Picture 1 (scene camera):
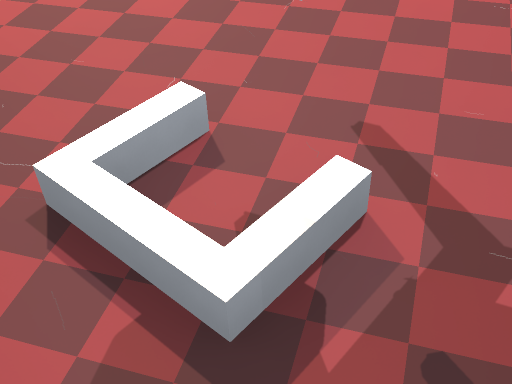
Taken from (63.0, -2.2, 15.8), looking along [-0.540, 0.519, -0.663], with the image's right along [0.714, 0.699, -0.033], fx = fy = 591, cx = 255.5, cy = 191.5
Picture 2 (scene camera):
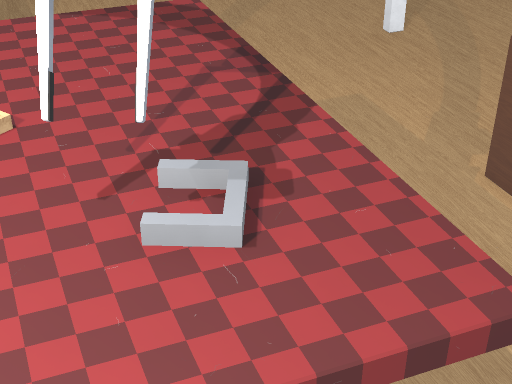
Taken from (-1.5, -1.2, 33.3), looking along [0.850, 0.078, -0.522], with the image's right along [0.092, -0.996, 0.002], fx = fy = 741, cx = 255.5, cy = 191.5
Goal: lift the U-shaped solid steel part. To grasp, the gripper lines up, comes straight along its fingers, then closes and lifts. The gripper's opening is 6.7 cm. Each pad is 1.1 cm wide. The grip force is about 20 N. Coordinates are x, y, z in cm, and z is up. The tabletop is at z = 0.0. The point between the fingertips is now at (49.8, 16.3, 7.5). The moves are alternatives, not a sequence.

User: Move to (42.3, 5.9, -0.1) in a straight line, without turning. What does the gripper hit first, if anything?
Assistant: The U-shaped solid steel part

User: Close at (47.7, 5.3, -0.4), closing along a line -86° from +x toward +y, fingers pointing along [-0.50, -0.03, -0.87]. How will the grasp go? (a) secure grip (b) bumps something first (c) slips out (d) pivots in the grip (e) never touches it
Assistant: b

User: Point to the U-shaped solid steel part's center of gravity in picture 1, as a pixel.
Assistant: (182, 201)

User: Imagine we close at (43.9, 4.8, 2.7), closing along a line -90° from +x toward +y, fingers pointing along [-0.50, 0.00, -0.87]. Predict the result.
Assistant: The fingers miss it, and close on air.

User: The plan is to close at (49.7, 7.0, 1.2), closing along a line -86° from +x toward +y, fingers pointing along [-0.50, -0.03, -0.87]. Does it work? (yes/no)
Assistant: yes

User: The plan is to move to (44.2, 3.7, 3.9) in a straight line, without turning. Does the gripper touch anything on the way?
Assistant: No

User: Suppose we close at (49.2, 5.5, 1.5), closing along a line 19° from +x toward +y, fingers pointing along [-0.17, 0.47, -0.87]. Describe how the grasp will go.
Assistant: A finger hits the U-shaped solid steel part on the way in.

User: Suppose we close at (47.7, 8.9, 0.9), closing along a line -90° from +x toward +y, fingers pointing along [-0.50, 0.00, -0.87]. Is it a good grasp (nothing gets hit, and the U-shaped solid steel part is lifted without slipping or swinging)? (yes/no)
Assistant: no

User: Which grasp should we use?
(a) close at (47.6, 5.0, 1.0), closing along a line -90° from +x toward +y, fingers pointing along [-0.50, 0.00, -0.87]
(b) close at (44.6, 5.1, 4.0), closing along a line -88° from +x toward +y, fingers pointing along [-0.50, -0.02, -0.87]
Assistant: (a)

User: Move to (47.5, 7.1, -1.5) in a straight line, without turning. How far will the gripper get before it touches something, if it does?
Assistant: About 9.2 cm

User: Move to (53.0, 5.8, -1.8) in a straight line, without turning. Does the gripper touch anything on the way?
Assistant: Yes.
